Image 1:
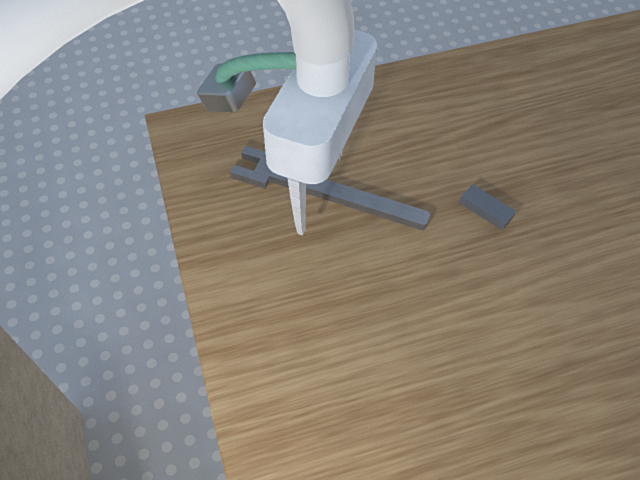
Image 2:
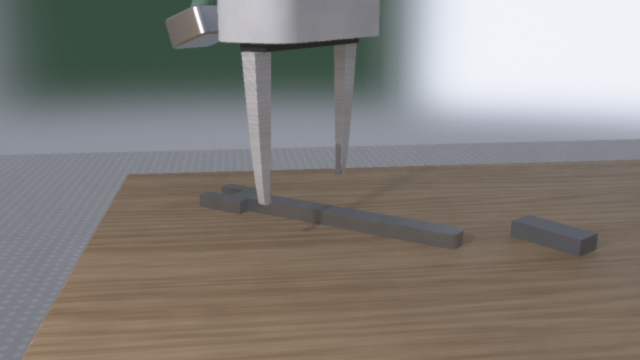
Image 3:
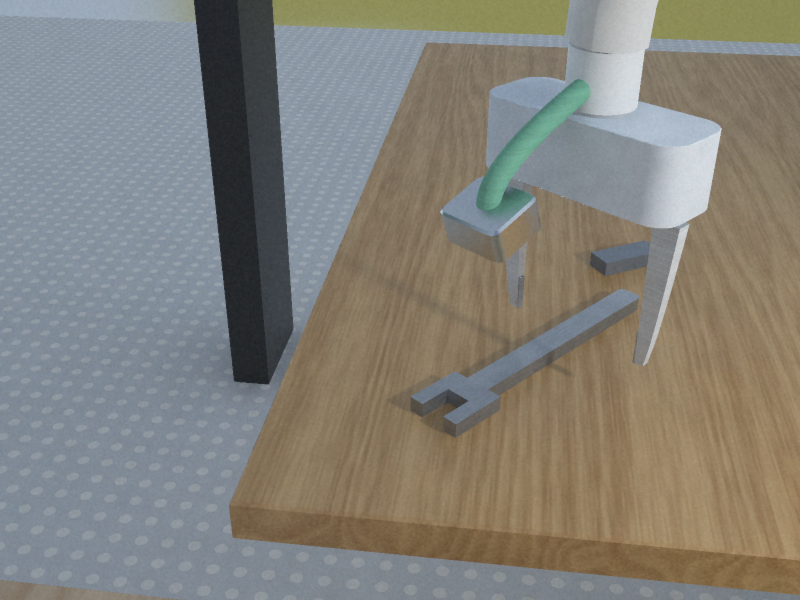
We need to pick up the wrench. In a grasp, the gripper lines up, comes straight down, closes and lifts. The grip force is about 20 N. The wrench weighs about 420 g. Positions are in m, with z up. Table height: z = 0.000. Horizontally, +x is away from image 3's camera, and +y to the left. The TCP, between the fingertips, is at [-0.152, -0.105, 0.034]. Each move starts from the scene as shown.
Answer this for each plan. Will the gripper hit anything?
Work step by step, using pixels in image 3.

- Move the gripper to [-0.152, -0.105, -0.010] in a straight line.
Path of the gripper's tip: [574, 333] to [568, 385]
Height above the table: 0.034 m to -0.010 m
After 0.036 m, a finger hits the table at [514, 348].
Answer: Yes

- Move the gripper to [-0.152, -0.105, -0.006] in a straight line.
Path of the gripper's tip: [574, 333] to [569, 381]
Height above the table: 0.034 m to -0.006 m
After 0.035 m, a finger hits the table at [514, 348].
Answer: Yes
